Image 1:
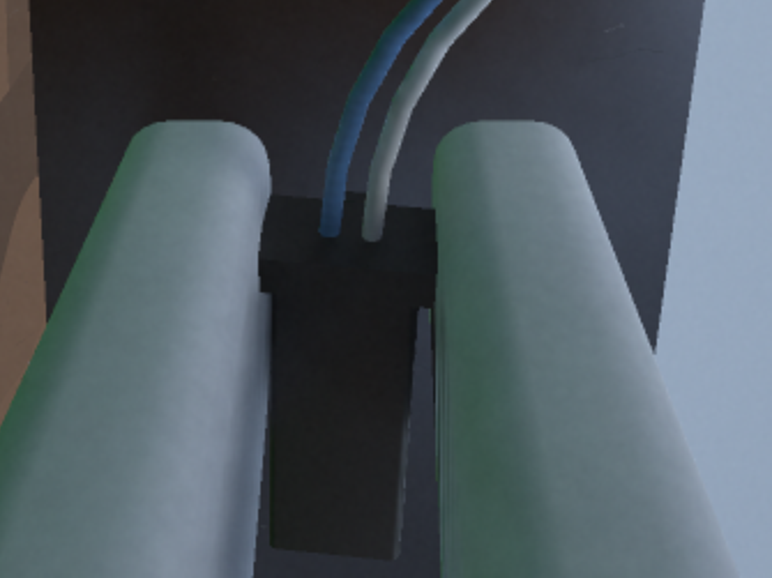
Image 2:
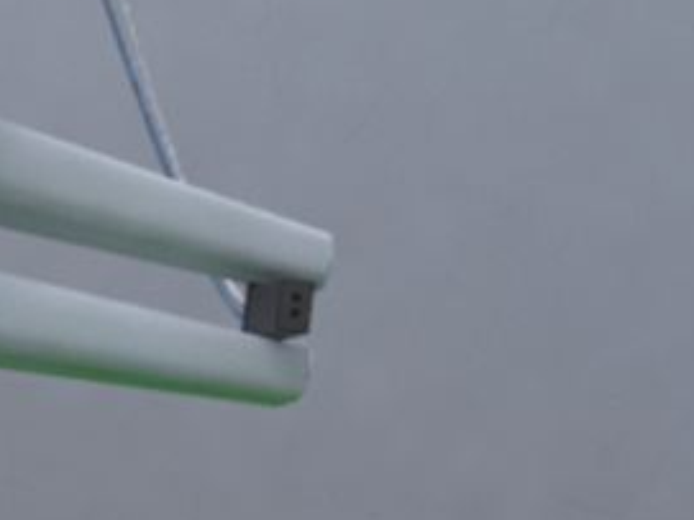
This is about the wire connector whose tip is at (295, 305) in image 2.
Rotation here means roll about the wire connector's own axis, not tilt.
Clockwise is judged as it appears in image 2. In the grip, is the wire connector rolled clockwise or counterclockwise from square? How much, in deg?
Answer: counterclockwise, 5.0 deg
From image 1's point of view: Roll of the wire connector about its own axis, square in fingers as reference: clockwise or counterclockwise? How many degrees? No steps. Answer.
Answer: clockwise, 5.0 deg
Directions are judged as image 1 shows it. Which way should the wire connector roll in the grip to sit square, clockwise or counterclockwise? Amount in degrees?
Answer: counterclockwise, 5.0 deg
